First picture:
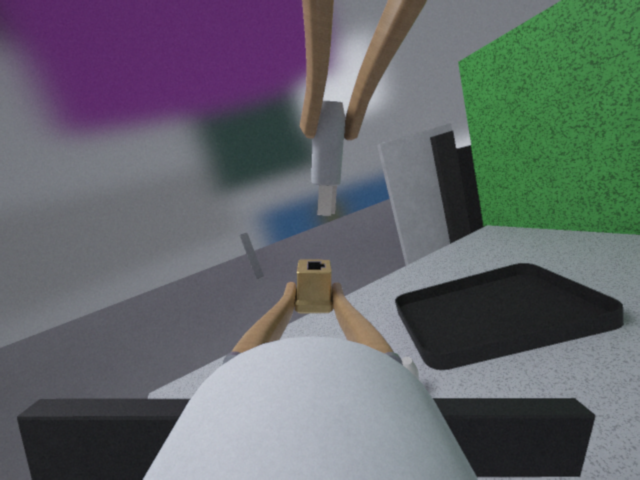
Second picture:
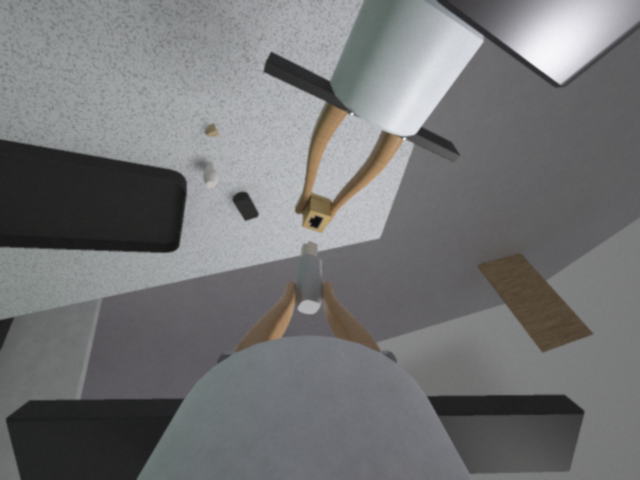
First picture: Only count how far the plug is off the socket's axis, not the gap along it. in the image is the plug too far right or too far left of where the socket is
too far right
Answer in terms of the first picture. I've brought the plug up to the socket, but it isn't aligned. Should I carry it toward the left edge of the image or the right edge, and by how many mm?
The left edge, 4.8 mm
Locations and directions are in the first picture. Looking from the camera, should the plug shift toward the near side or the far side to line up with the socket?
Near side
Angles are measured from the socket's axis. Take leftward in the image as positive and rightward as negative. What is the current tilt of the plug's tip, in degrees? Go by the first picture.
2°
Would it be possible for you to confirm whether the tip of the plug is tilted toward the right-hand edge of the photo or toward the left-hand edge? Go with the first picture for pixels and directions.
It is tilted toward the left-hand edge.
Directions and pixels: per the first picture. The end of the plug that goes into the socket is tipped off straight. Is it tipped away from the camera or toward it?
away
